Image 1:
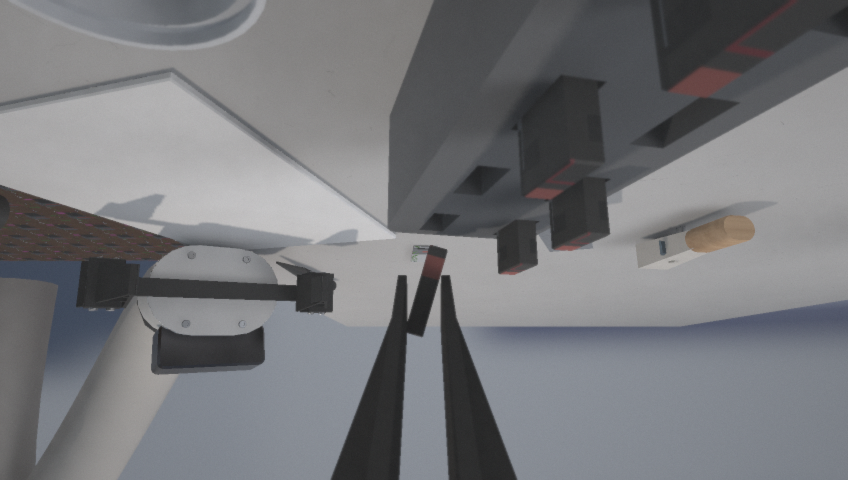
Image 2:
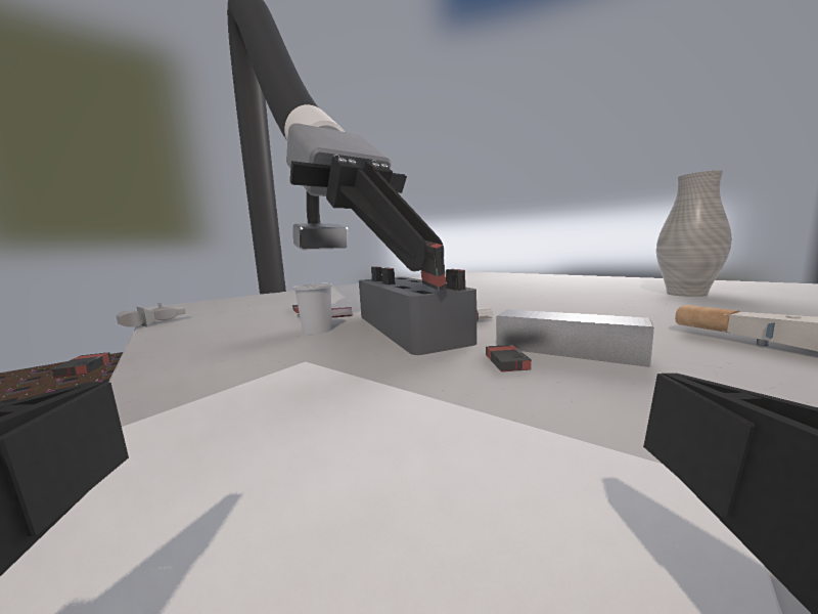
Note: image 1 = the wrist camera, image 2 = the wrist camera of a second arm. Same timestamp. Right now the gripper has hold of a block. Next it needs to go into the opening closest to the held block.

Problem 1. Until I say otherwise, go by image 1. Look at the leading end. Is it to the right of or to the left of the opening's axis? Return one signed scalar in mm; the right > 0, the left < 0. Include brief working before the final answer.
Leading end at [439, 247], opening at [438, 222]
Gap along the axis ≈ 5.1 mm
Pushed straight in, it lands at [438, 232]
Its miss has a component of 0.1 px to the right
Scale that way ≈ 3.04 px/mm
Offset = 0.1 / 3.04 = 0.0 mm
Final answer: 0.0

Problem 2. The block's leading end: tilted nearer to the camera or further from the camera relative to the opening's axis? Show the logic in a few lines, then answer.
If it were straight, the block would be seen about 77° from end-on
It's seen about 89° from end-on
Its tail end leans 89 - 77 = 12° further from the camera, so its leading end points nearer to the camera
Final answer: nearer

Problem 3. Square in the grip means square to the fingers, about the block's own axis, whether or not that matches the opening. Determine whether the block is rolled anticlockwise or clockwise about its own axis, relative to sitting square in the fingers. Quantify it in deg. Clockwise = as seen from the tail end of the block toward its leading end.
2 degrees anticlockwise

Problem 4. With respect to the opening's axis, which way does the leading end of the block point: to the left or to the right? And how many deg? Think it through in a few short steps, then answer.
Leading end at [439, 247]
20 mm back along its center line: [422, 304]
If it were straight, that would be at [439, 306]
The difference has a component of 17.0 px to the left
At about 3.01 px/mm, that's 17.0 / 3.01 = 5.6 mm
Its tail end leans asin(5.6 / 20) = 16° that way, so its leading end points to the right
Final answer: 16 degrees right

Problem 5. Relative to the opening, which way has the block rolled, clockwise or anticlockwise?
anticlockwise

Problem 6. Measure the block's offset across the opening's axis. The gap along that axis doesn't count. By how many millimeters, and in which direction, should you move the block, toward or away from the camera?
11.9 mm toward the camera
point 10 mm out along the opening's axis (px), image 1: [438, 253]
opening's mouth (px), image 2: [422, 292]
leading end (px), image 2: [434, 285]
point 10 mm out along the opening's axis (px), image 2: [422, 277]
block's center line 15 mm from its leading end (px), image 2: [431, 265]
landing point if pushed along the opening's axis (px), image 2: [434, 293]

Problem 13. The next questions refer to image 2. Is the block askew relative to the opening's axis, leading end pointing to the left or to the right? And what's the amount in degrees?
4 degrees right
